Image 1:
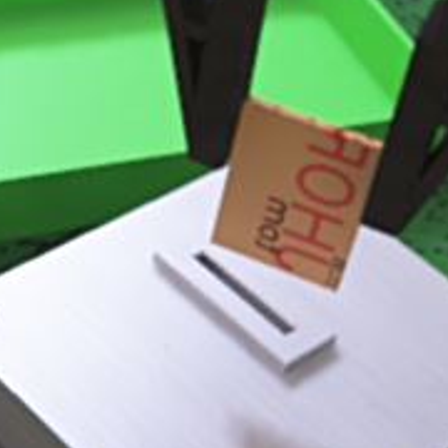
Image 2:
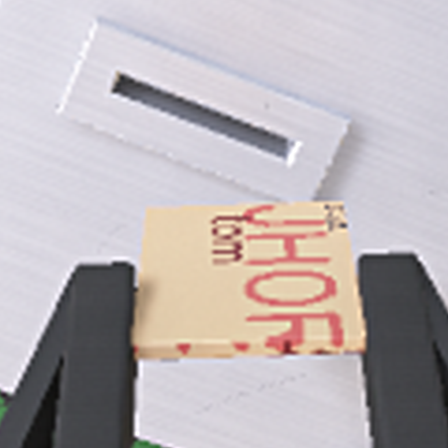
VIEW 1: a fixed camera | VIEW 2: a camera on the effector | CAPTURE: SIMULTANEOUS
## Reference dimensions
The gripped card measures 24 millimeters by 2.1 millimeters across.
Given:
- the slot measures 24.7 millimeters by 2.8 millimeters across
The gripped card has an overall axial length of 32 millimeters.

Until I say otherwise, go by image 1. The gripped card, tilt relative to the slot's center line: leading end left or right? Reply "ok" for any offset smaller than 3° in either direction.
ok
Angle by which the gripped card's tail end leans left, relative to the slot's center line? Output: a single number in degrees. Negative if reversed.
0
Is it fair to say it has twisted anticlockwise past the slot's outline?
Yes
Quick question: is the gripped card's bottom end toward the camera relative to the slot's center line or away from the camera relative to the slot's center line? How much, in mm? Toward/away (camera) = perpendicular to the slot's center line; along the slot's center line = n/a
Toward, 7.0 mm
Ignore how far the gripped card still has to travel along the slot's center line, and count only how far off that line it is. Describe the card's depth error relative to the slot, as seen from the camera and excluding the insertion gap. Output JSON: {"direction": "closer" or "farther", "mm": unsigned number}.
{"direction": "closer", "mm": 7.0}
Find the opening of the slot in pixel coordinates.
[244, 291]
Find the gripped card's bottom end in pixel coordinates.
[273, 264]
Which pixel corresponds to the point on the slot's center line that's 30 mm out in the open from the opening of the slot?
[279, 168]
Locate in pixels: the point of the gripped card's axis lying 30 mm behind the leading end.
[313, 131]
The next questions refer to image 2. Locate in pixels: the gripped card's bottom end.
[244, 211]
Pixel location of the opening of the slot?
[204, 119]
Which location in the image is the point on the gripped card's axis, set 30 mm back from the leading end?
[248, 338]
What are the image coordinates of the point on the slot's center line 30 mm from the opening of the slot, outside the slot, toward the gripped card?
[202, 223]
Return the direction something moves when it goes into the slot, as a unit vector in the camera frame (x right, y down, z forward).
[-0.03, -0.35, 0.94]
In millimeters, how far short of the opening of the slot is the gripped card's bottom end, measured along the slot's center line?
14.5 mm
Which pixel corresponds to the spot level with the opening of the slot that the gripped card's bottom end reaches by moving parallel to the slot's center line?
[243, 162]
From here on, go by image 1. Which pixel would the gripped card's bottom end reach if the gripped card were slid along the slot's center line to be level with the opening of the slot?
[256, 321]
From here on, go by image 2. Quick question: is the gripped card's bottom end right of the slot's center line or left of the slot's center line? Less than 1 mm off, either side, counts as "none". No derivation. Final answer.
Right
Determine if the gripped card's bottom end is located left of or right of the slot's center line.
Right
